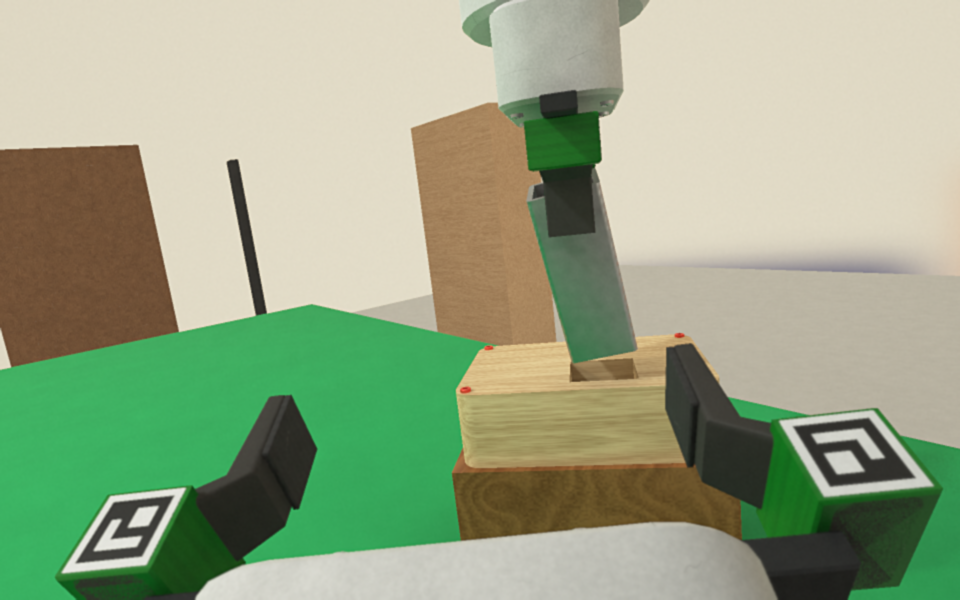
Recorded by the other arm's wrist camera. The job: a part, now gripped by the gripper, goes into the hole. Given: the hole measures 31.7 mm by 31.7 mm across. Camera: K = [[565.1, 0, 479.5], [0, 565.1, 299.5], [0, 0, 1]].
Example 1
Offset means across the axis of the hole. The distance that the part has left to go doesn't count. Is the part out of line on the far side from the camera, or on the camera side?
On the camera side, 9.3 mm.

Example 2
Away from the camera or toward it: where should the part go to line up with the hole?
Away from it

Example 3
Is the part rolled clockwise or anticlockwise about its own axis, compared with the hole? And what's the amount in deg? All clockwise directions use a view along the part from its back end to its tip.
0.0 deg

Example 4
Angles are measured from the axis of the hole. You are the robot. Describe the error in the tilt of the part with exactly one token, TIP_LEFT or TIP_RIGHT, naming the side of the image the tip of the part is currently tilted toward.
TIP_RIGHT

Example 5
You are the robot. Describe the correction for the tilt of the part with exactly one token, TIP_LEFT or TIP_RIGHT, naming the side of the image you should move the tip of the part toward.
TIP_LEFT

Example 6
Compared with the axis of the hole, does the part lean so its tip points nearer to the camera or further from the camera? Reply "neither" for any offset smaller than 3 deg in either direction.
Further

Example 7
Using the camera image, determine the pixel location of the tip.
x=601, y=341

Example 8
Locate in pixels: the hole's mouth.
x=602, y=369

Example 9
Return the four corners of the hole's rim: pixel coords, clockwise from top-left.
x=570, y=361, x=632, y=358, x=639, y=378, x=569, y=382

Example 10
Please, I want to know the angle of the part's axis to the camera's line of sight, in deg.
61.7 deg

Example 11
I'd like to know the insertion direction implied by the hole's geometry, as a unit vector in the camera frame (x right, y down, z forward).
[0.11, 0.98, 0.18]

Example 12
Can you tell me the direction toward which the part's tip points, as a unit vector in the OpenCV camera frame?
[0.29, 0.89, 0.36]

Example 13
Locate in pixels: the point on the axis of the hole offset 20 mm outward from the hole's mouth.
x=599, y=330

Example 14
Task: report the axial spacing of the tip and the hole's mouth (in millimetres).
16.9 mm

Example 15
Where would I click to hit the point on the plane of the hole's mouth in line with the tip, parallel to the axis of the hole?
x=604, y=375
